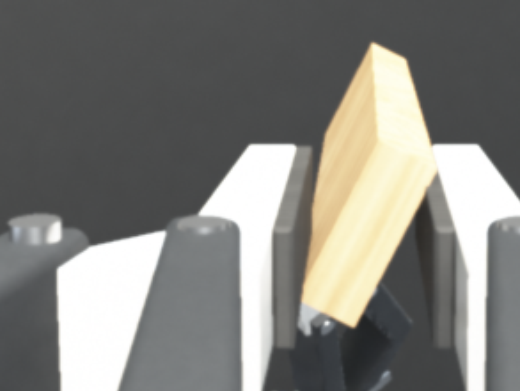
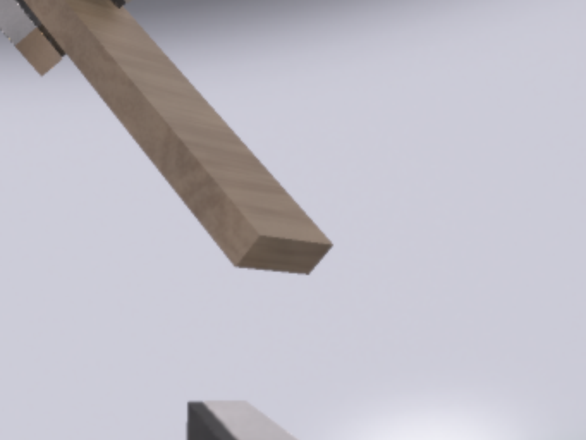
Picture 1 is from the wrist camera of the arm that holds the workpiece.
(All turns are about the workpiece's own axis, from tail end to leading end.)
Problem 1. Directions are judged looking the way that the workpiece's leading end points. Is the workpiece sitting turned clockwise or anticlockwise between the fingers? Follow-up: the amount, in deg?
Clockwise, 27°
